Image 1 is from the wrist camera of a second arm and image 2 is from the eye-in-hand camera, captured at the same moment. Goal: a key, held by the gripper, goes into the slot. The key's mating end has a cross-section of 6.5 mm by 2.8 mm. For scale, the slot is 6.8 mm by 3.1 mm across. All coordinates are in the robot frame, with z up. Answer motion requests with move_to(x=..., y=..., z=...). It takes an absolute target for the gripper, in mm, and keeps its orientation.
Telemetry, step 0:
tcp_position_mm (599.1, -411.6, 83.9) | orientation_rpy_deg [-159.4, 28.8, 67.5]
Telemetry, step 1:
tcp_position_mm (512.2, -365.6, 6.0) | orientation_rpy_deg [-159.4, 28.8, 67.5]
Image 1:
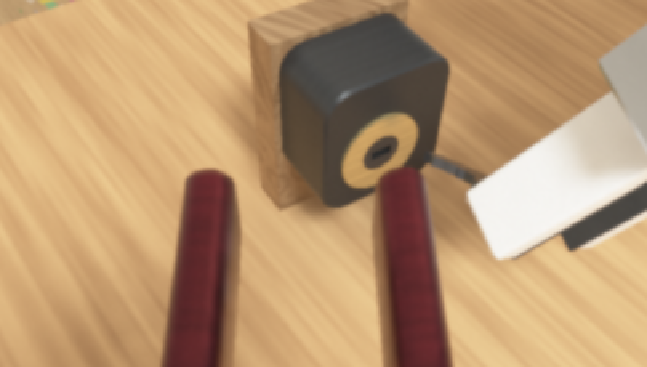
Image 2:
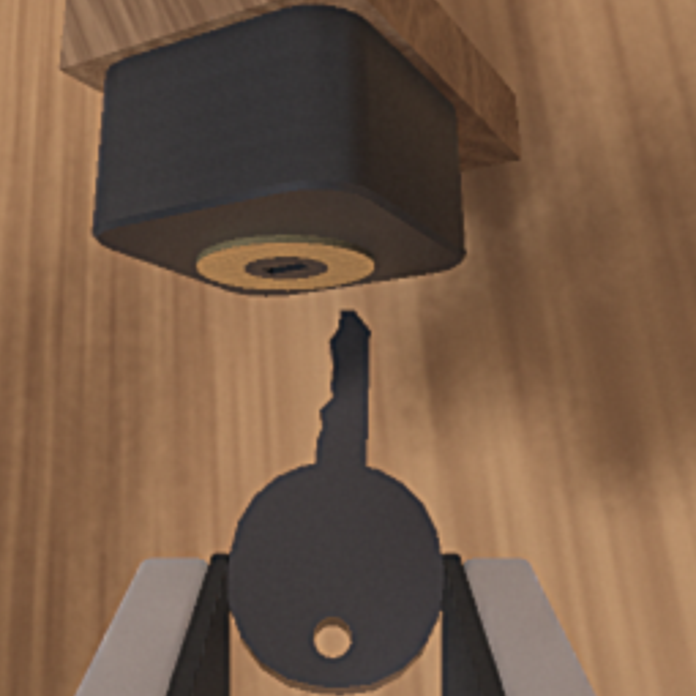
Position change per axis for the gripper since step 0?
(-86.9, 46.0, -77.9)
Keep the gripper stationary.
move_to(x=512.2, y=-365.6, z=6.0)
